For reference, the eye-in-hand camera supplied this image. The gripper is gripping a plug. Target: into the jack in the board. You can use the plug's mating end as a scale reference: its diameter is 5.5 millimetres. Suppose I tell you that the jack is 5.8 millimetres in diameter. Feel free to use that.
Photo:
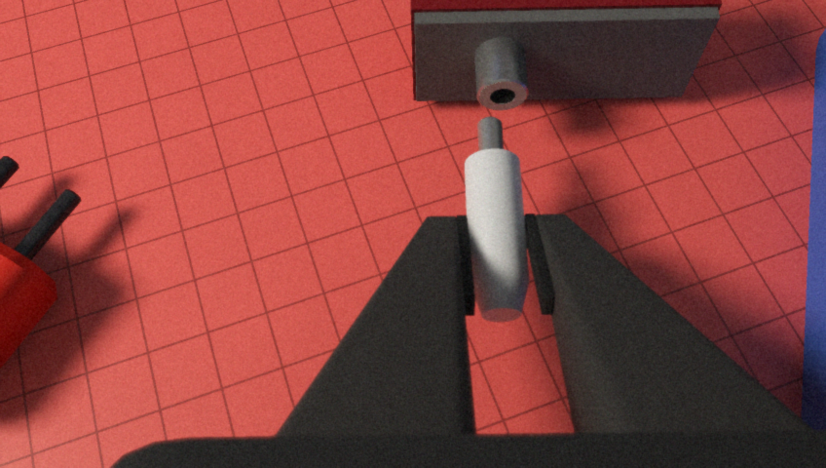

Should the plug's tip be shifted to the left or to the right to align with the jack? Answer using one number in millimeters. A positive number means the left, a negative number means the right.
-3.3
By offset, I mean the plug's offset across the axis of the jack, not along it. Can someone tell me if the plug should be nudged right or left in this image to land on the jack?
It should be nudged right.
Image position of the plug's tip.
[489, 121]
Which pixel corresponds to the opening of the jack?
[502, 96]
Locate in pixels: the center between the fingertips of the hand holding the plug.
[495, 222]
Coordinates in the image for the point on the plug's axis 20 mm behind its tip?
[494, 200]
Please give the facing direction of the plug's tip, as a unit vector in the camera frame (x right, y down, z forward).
[-0.01, -0.89, 0.45]
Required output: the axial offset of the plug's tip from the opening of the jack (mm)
6.4
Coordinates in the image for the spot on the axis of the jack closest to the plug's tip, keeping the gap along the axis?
[504, 120]
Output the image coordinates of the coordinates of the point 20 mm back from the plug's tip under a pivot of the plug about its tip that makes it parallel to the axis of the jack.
[494, 200]
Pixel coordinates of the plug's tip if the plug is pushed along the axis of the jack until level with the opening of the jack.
[488, 97]
